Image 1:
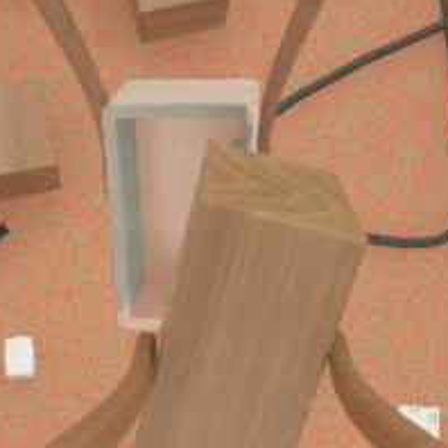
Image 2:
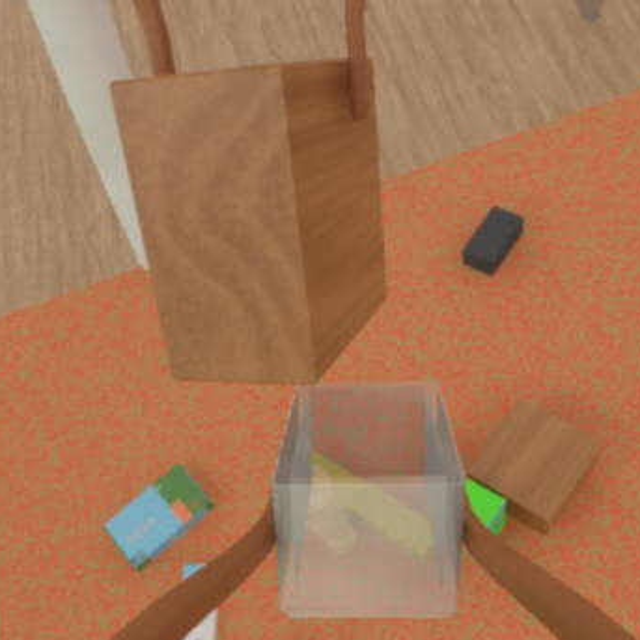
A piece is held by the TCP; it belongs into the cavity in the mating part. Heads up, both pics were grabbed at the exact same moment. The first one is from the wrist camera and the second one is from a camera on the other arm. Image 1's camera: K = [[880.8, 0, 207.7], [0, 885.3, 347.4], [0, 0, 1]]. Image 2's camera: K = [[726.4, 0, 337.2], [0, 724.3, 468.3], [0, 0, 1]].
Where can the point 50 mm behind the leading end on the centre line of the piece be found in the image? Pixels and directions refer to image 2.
[261, 98]
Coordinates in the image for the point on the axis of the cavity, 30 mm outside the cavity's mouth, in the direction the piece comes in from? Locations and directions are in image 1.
[166, 266]
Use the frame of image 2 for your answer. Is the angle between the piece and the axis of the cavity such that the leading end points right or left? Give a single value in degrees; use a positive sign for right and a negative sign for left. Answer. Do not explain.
4
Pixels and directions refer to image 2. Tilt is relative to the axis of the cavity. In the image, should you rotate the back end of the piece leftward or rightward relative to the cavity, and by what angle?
Rightward, 4°
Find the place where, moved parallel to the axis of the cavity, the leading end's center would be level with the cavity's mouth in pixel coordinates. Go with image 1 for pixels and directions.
[245, 236]
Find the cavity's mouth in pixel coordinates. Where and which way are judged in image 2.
[367, 424]
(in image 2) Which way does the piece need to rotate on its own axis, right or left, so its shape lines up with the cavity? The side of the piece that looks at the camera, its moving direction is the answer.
right
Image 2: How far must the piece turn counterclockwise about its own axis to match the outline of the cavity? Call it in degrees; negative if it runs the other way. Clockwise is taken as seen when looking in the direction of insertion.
16
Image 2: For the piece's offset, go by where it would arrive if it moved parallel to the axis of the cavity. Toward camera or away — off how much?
4 mm away from the camera.
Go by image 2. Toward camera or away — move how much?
4 mm toward the camera.
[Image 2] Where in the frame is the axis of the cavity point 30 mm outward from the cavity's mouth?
[366, 300]
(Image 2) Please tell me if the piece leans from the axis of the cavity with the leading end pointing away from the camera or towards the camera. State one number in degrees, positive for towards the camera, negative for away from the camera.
-3
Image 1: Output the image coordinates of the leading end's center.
[241, 265]
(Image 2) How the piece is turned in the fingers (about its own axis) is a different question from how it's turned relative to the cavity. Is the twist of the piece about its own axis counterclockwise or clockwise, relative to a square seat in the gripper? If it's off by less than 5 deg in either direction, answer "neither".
clockwise
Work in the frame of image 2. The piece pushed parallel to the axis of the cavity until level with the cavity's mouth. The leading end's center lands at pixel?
[296, 420]
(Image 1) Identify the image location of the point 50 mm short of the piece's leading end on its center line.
[243, 346]
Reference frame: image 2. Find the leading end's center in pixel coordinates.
[291, 336]
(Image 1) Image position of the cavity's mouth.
[181, 224]
